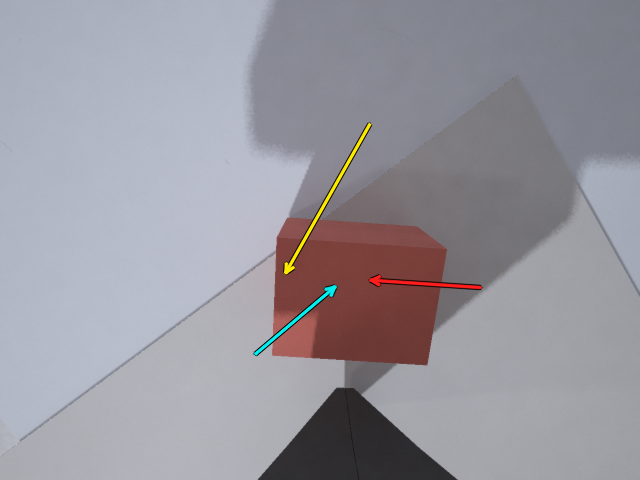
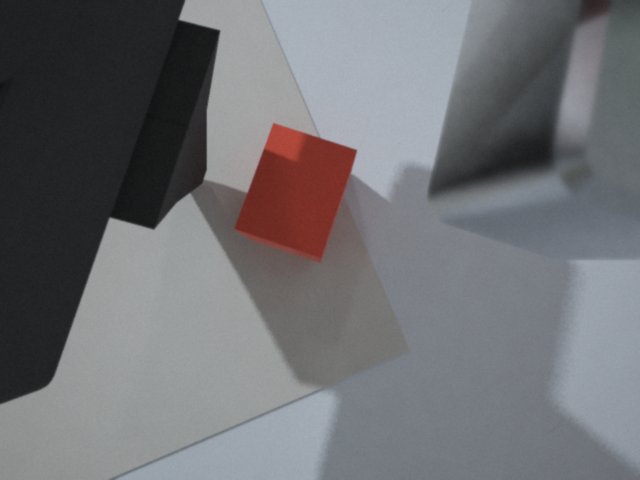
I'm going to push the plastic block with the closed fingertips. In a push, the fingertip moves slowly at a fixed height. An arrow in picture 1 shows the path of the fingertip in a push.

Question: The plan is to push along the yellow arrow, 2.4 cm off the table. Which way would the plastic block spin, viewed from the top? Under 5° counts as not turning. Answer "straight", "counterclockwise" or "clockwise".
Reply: counterclockwise
